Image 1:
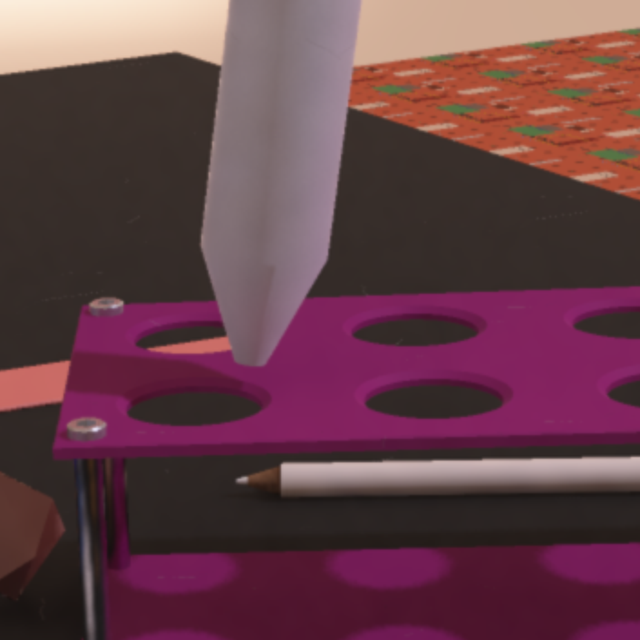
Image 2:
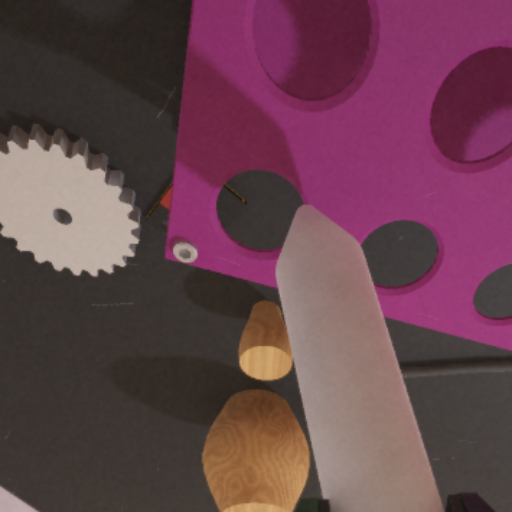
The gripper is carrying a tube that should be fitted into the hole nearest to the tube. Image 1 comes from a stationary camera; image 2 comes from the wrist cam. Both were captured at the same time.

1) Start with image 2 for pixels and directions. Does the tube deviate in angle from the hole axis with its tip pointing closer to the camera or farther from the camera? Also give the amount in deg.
1 degree farther
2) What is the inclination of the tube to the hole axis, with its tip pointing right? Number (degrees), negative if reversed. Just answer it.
-9
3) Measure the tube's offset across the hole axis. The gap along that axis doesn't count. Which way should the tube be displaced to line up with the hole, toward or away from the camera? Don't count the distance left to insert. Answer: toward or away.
away
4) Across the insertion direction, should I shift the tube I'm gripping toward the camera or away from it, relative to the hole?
I should shift it away from the camera.
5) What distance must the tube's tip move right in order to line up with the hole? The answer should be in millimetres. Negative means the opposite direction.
-12
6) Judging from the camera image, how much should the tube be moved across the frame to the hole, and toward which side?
12 mm toward the left
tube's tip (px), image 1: (250, 362)
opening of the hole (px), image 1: (193, 400)
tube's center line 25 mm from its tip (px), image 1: (267, 224)
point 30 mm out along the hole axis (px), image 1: (188, 235)
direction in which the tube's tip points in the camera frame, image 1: [-0.09, 0.95, 0.31]
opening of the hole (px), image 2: (261, 217)
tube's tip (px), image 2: (305, 214)
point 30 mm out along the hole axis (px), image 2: (259, 301)
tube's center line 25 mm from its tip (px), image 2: (324, 283)
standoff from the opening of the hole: 4 mm
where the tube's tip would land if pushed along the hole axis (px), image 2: (305, 203)
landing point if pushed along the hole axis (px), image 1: (250, 385)
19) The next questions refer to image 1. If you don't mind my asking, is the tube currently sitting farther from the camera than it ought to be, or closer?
farther
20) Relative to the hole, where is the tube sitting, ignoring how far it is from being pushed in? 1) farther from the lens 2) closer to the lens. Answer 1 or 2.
1
